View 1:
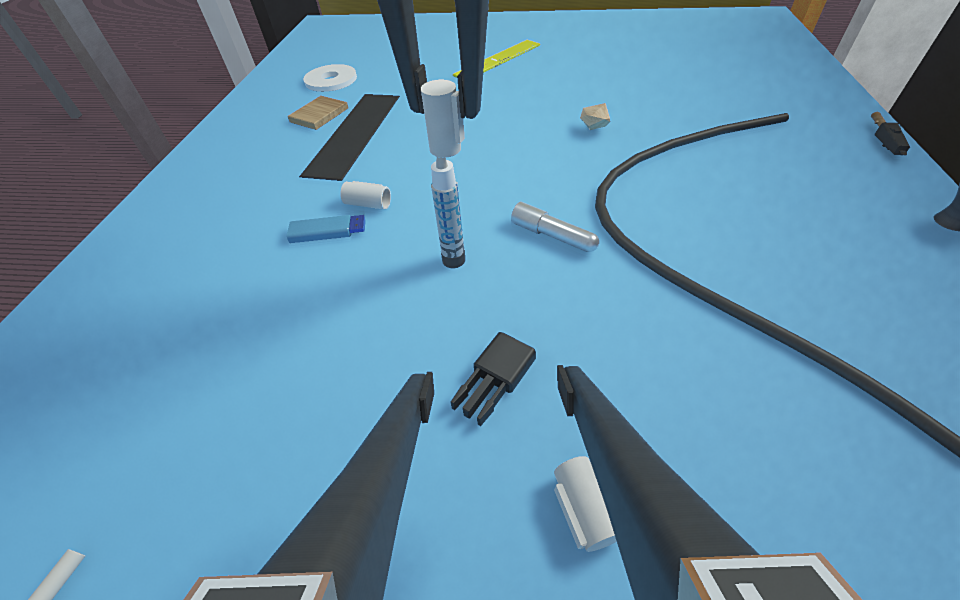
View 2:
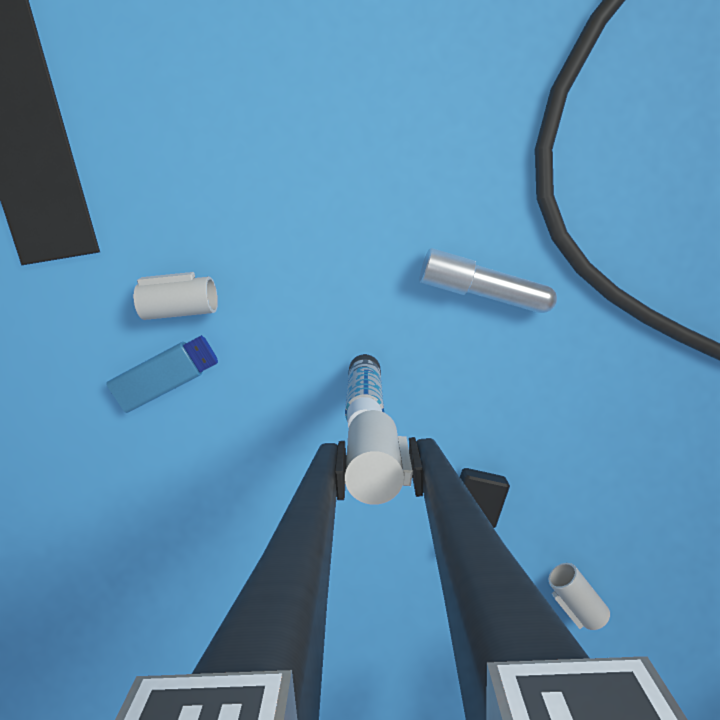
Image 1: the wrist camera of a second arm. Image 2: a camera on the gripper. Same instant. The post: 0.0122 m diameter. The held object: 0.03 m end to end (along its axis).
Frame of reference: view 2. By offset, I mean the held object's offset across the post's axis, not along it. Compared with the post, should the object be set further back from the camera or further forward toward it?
Further back
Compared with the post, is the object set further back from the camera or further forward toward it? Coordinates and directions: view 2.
Further forward
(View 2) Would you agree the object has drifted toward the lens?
Yes
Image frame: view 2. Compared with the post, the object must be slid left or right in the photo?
Left
